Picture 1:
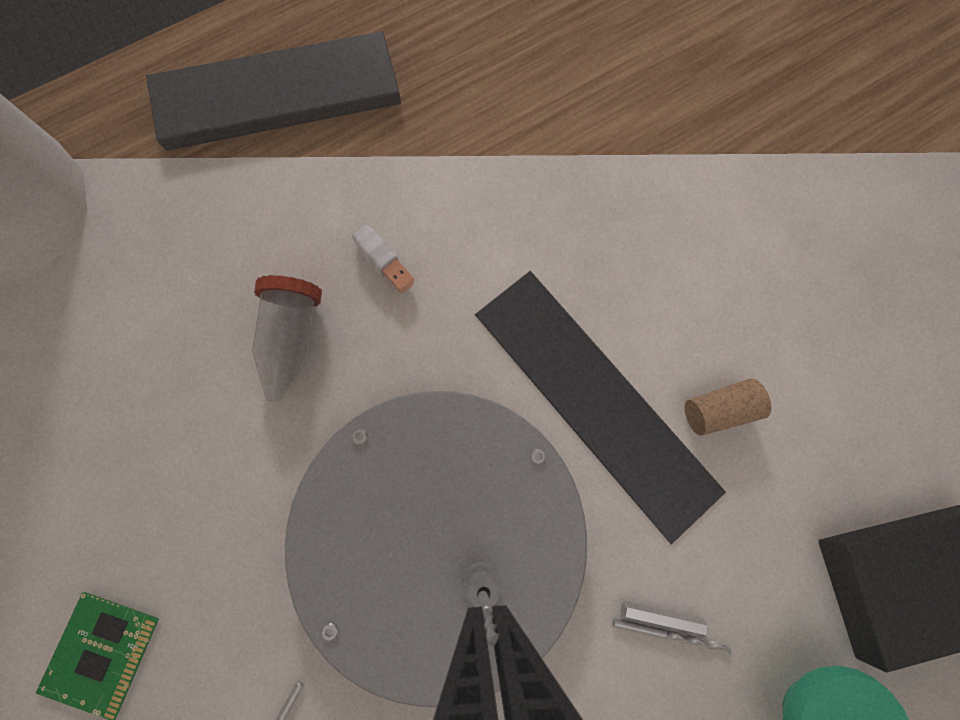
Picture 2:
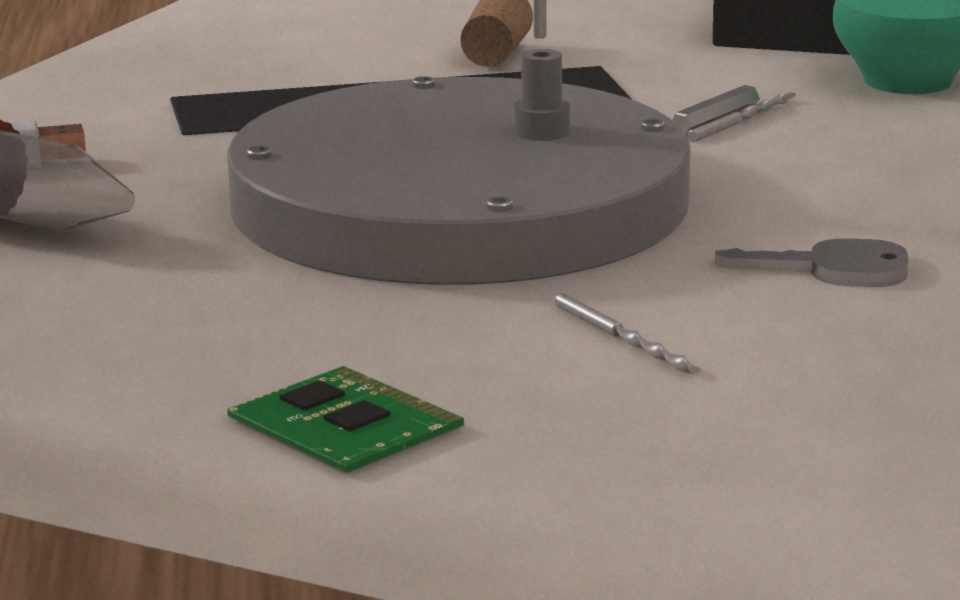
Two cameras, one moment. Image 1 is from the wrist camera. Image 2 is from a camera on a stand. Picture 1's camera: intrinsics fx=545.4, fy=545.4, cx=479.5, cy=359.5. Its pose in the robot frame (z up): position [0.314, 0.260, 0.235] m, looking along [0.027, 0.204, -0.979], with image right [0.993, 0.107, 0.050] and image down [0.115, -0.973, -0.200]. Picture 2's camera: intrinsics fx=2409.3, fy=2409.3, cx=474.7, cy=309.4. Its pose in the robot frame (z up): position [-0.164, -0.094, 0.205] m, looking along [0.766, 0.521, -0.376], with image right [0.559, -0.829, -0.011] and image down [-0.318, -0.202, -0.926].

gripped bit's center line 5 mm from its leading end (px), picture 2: (539, 17)
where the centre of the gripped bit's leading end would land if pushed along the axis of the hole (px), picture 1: (482, 593)
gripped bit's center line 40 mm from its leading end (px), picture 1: (491, 630)
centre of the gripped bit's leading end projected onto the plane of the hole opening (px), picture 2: (539, 54)
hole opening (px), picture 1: (483, 593)
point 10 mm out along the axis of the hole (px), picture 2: (541, 15)
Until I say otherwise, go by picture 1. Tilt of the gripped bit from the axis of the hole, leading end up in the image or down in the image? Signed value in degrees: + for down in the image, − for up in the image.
0.0
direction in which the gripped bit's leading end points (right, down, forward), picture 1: [-0.05, 0.20, 0.98]
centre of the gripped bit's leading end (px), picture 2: (539, 37)
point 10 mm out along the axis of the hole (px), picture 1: (485, 600)
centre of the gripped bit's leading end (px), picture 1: (482, 596)
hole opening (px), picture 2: (541, 54)
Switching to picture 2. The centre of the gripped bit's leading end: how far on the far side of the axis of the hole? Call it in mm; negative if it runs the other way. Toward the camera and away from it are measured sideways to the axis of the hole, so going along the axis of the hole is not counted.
0
